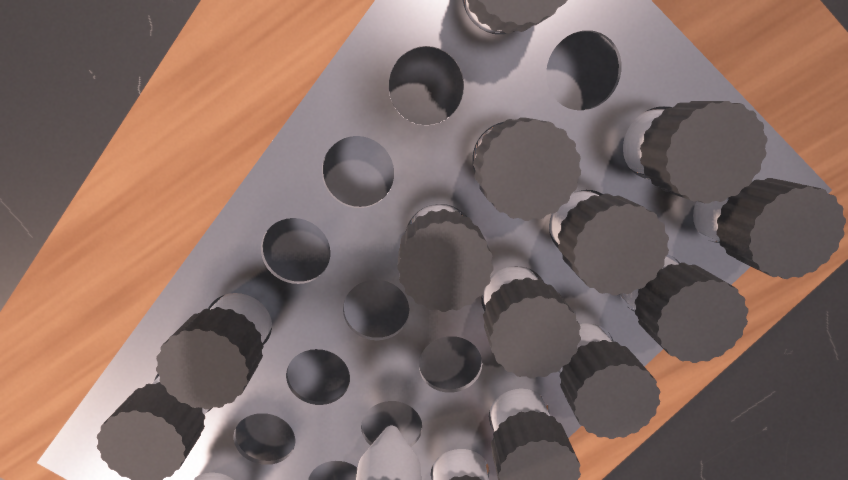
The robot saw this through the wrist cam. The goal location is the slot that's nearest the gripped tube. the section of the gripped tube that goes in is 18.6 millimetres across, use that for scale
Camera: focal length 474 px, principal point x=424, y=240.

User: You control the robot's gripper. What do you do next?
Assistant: It's lined up and straight, so guide it straight in.
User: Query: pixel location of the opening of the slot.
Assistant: x=391, y=427
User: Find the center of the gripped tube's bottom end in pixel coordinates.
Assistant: x=391, y=431
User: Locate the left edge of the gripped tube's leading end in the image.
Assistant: x=384, y=431
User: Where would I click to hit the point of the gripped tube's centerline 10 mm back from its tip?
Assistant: x=390, y=453
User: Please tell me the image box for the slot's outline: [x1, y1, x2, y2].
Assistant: [361, 401, 422, 452]
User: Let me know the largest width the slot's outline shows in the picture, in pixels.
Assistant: 61
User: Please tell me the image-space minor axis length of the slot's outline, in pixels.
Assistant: 52
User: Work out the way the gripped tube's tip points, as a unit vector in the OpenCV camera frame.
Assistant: [-0.03, -0.28, 0.96]
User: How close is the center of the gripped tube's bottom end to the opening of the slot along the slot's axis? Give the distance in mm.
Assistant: 3 mm
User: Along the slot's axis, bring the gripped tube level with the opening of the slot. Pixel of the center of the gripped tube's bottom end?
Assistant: x=391, y=426
